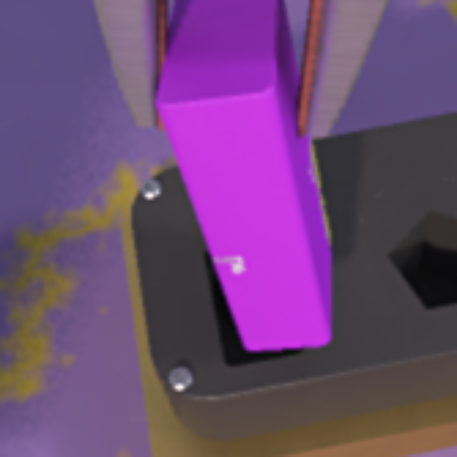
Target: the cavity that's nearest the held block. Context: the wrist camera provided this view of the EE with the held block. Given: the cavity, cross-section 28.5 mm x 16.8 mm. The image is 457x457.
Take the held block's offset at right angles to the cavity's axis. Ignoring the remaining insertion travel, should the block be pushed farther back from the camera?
Yes.
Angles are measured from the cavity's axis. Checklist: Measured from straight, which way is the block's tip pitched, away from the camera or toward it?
The tip is pitched 11.9° toward the camera.
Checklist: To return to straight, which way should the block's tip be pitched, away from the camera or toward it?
The tip should be pitched 11.9° away from the camera.
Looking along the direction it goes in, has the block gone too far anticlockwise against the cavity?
No
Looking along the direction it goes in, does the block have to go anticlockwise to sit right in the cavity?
Yes
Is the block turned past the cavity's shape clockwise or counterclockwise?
clockwise
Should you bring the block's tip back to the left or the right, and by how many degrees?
The left, 6.7°
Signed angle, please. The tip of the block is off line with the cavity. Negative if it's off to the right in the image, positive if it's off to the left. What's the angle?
-6.7°
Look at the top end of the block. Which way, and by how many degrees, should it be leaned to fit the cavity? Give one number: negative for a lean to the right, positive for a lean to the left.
-6.7°
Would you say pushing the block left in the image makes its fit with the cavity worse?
No
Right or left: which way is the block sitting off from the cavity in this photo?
right
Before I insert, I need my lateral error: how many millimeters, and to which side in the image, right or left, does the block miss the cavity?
7.4 mm, right
